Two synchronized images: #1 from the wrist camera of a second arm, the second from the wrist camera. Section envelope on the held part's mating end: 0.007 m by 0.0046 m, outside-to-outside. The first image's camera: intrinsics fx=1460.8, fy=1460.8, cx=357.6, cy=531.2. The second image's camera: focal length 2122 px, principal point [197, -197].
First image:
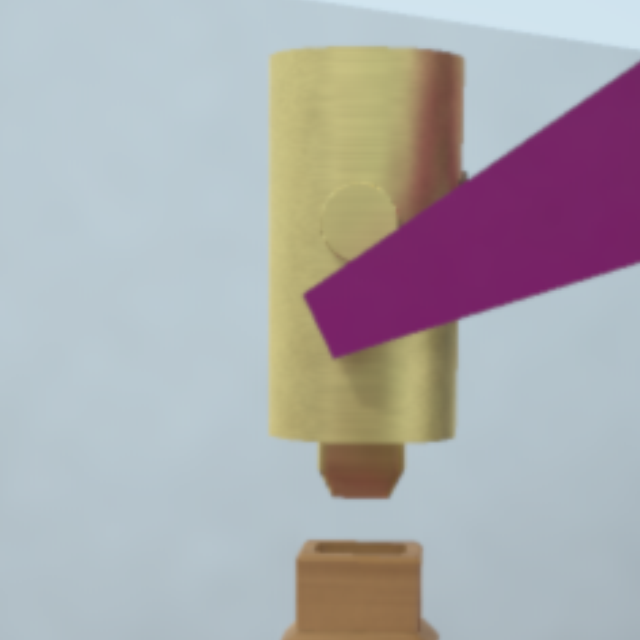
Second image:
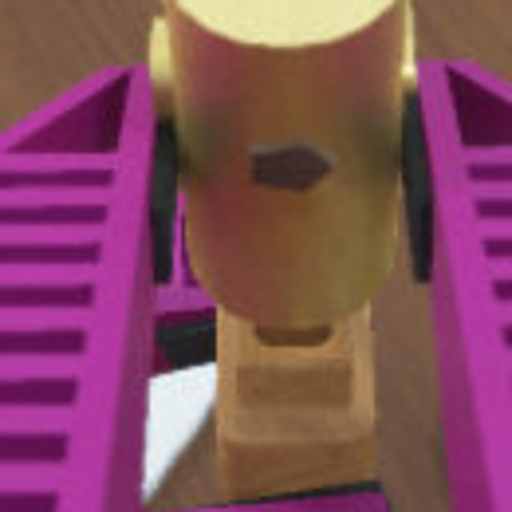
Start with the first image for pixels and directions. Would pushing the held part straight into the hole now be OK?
Yes. It's lined up and straight, so slide it straight in.
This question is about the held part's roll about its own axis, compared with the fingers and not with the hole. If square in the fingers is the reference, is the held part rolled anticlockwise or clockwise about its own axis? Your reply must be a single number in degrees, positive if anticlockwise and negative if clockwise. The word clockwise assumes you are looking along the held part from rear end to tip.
0
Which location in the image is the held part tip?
[361, 495]
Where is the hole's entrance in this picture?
[360, 548]
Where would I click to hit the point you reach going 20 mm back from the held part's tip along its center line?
[364, 245]
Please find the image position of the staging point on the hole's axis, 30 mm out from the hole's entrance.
[365, 171]
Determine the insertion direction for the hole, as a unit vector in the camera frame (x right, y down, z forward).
[-0.01, 0.98, 0.17]
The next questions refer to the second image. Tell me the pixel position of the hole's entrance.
[292, 294]
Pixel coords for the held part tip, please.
[291, 260]
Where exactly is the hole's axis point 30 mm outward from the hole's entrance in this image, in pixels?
[286, 23]
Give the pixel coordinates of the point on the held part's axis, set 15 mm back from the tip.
[289, 130]
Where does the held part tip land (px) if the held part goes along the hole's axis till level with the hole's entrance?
[292, 294]
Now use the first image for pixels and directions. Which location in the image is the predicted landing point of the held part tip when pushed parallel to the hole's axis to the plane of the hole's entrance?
[360, 548]
